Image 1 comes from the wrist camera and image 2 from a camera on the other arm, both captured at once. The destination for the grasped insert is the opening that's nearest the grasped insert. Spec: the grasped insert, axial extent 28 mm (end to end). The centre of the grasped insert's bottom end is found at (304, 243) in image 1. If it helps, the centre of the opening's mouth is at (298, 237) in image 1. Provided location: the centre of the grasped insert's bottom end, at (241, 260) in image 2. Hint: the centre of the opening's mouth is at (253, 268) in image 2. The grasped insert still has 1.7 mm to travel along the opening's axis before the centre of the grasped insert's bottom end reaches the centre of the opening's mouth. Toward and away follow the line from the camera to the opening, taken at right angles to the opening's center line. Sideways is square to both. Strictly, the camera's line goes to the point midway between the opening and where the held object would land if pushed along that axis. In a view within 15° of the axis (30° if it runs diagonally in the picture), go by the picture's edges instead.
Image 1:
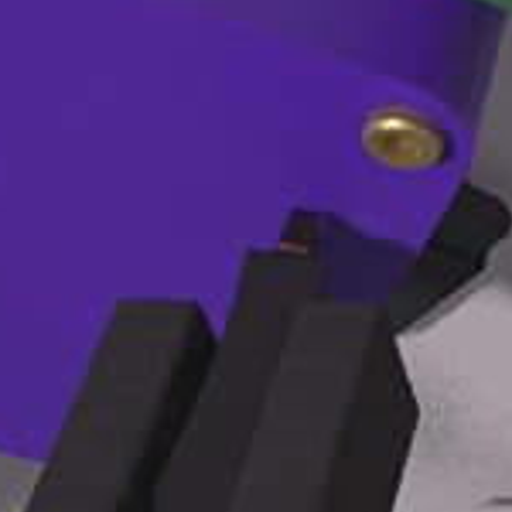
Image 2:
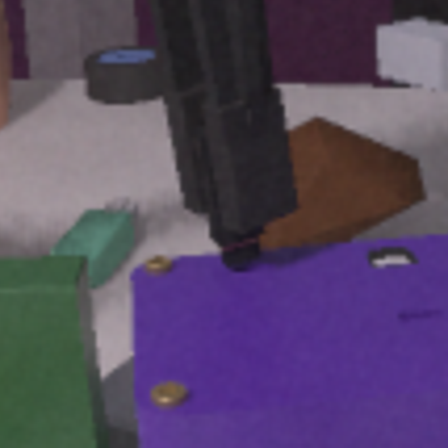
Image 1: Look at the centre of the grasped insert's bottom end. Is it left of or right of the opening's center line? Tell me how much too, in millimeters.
0.5 mm right

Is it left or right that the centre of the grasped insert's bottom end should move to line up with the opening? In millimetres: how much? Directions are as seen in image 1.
0.5 mm left

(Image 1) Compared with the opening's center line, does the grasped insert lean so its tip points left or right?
right

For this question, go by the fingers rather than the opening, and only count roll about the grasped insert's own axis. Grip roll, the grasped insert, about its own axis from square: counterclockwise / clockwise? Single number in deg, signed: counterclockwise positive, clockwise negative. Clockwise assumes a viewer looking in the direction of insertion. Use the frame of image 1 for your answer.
-16

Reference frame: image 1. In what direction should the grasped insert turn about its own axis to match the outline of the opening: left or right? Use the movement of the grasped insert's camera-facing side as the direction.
right

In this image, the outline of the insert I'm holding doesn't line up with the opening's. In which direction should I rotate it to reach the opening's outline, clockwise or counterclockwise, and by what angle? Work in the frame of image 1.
Clockwise, 14°.

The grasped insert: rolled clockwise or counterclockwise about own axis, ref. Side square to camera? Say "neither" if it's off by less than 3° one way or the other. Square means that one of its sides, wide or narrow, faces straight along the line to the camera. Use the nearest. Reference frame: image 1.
counterclockwise

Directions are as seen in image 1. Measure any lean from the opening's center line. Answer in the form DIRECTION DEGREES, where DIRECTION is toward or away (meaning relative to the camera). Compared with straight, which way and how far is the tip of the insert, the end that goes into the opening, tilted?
away 7

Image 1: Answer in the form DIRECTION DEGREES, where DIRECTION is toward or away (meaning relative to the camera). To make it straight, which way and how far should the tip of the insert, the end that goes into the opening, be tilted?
toward 7

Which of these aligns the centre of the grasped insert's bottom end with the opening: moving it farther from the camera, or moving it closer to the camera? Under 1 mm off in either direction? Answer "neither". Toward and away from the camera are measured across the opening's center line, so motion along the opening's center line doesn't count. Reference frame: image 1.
farther
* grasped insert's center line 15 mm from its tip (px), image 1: (251, 392)
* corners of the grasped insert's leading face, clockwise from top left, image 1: (290, 209), (321, 215), (317, 276), (287, 270)
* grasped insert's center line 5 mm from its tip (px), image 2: (237, 237)
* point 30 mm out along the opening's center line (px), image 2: (245, 118)
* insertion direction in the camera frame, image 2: [0.01, 0.93, 0.37]
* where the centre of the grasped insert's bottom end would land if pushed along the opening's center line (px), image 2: (242, 268)
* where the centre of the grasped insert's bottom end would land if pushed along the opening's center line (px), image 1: (309, 225)
